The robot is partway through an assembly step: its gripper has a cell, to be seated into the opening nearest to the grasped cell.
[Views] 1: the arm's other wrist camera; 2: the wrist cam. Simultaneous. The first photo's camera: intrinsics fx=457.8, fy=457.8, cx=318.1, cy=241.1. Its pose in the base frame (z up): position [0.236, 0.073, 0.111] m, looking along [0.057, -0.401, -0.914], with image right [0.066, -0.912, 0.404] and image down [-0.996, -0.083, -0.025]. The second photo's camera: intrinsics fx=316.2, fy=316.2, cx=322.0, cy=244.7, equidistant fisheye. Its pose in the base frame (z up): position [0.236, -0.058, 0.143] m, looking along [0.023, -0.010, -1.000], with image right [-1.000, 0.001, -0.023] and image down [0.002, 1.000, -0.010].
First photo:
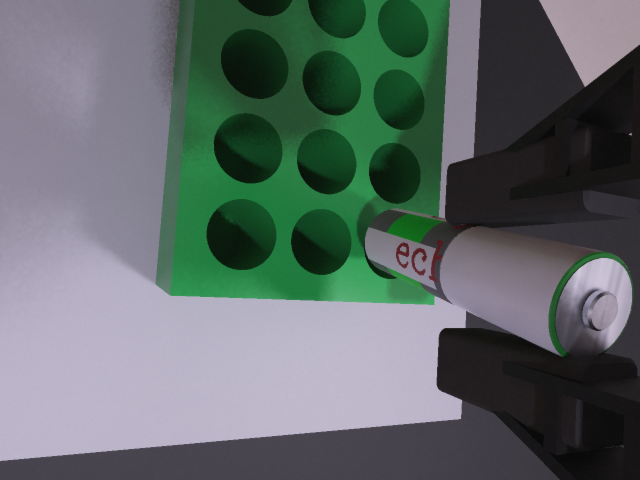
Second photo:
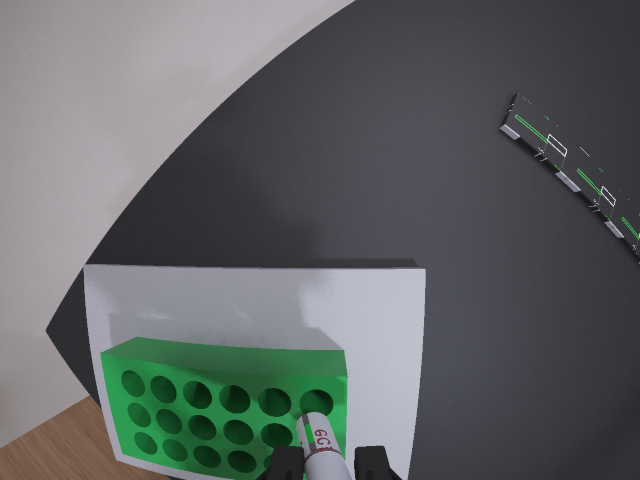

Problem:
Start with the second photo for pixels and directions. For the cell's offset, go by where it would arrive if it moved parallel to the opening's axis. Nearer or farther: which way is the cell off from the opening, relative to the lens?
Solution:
Farther

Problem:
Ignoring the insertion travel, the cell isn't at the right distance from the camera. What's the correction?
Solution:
Bring it closer to the camera.

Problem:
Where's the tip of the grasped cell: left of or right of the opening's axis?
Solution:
Left

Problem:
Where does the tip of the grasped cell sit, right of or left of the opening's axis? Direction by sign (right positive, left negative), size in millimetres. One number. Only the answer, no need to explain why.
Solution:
-1

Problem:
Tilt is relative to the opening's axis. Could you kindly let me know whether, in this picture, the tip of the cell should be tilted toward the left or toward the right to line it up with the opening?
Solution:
The tip should be tilted toward the right.
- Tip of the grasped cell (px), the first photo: (392, 240)
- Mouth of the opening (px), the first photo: (391, 248)
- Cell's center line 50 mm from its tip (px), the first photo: (595, 308)
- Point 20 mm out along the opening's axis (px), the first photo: (444, 247)
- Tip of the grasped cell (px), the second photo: (312, 425)
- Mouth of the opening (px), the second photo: (316, 404)
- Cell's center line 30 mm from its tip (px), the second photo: (326, 469)
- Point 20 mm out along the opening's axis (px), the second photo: (314, 427)
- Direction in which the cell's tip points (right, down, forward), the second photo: [-0.18, -0.02, 0.98]
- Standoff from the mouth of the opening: 9 mm
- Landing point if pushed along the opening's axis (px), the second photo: (313, 414)
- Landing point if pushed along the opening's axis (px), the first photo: (371, 241)

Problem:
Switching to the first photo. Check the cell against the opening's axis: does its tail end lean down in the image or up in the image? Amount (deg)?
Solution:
Down, 11°
